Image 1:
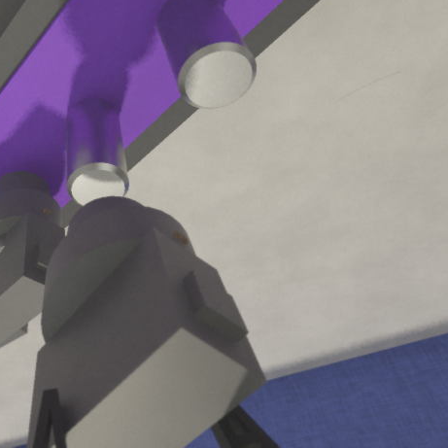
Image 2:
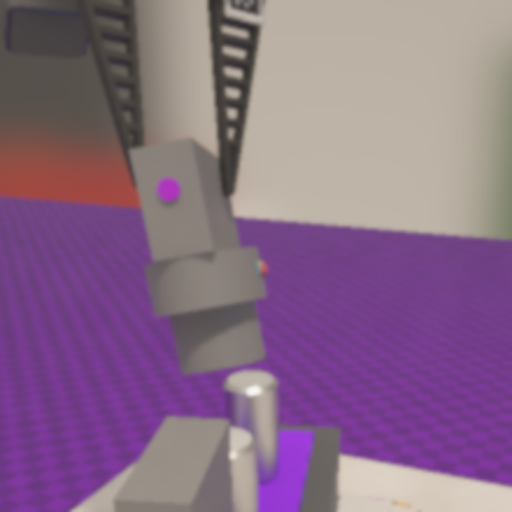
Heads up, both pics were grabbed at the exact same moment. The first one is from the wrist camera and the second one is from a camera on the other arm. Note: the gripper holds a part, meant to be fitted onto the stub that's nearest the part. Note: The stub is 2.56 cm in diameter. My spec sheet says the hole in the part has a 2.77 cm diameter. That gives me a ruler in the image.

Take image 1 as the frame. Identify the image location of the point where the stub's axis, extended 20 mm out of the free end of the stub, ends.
[100, 226]
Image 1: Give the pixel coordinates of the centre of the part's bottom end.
[112, 236]
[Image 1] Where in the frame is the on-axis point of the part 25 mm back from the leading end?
[117, 279]
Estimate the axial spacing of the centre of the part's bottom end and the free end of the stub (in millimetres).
28.8
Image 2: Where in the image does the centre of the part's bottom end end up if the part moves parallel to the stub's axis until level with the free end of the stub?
[226, 432]
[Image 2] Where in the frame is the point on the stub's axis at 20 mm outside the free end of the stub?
[221, 392]
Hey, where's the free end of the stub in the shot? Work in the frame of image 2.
[223, 439]
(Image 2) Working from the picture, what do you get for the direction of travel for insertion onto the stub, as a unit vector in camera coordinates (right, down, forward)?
[-0.02, 0.90, 0.43]
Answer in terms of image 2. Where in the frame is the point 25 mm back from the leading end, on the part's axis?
[210, 299]
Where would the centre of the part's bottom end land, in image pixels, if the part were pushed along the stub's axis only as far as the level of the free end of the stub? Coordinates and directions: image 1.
[106, 181]
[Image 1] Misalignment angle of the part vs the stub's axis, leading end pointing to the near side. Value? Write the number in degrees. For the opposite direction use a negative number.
-18
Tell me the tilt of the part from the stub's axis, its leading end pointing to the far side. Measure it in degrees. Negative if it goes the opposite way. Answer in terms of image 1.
18
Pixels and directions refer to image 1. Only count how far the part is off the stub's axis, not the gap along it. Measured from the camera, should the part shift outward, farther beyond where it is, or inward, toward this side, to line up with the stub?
Outward
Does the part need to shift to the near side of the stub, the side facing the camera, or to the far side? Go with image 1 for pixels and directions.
far
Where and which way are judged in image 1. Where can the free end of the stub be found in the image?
[98, 189]
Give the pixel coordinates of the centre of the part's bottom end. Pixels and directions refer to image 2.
[223, 365]
